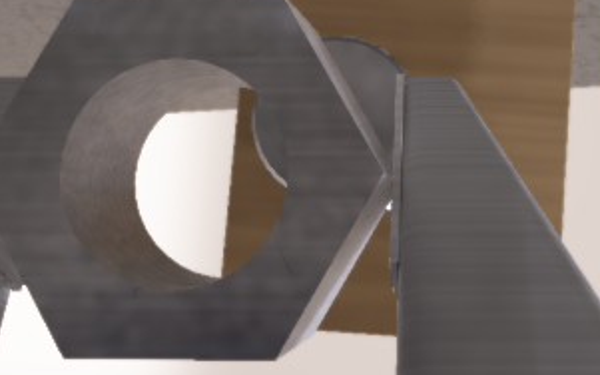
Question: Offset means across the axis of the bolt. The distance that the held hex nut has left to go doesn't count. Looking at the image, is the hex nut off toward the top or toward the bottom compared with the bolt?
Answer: It's off toward the bottom of the image.
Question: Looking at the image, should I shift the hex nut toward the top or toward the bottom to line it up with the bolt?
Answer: Shift it toward the top of the image.
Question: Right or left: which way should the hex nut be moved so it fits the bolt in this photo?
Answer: right
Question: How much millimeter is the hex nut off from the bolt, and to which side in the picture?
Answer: 12.3 mm to the left
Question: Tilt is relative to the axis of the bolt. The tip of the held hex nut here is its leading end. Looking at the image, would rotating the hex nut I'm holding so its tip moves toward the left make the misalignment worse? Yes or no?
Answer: No
